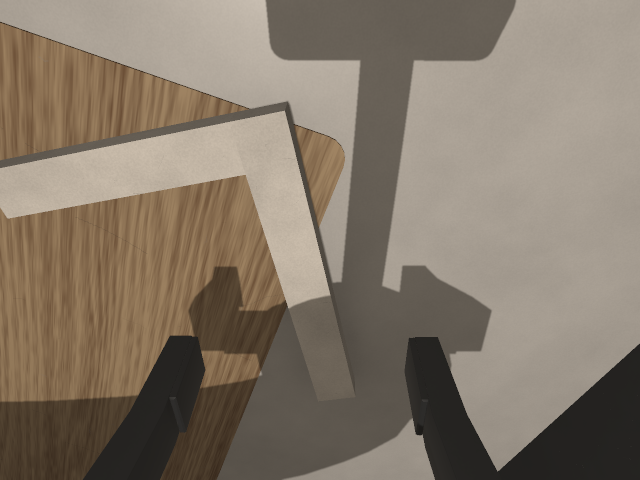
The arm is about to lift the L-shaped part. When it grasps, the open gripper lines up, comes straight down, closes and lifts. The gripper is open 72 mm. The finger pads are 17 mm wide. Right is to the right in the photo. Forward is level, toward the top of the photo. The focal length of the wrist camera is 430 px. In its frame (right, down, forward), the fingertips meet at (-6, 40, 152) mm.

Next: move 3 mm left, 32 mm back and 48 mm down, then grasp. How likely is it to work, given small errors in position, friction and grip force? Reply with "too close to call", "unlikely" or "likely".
too close to call

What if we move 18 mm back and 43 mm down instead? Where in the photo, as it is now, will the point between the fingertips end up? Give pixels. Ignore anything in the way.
(309, 311)

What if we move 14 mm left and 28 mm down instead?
(272, 300)

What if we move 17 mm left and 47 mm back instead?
(264, 433)

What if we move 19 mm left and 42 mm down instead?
(265, 279)

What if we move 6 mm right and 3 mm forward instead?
(320, 348)

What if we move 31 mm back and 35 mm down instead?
(309, 344)
